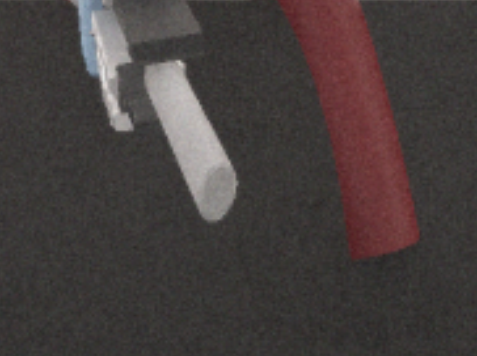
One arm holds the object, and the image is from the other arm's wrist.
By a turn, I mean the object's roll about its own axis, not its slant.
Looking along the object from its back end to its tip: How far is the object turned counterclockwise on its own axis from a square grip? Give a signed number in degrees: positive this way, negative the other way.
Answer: +8
